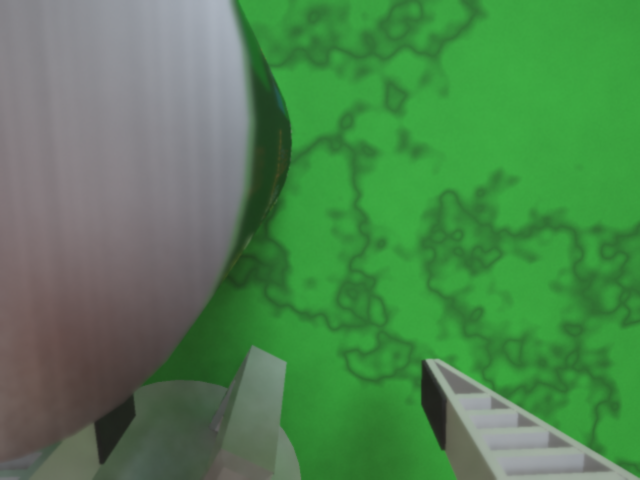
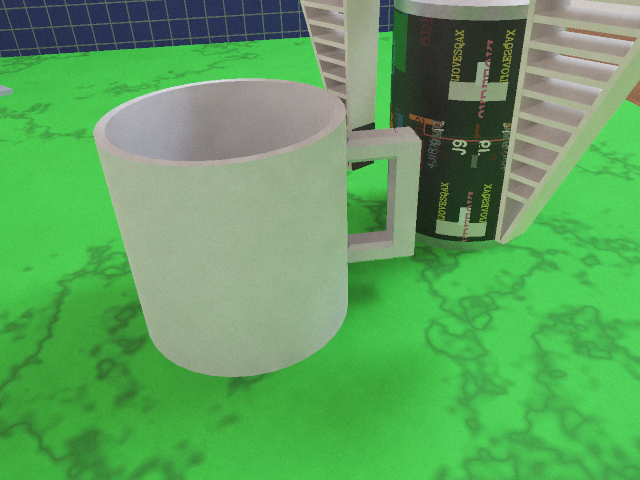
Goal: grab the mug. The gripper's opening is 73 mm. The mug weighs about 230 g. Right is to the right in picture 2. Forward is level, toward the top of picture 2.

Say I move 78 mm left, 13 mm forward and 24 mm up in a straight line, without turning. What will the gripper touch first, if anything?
The mug
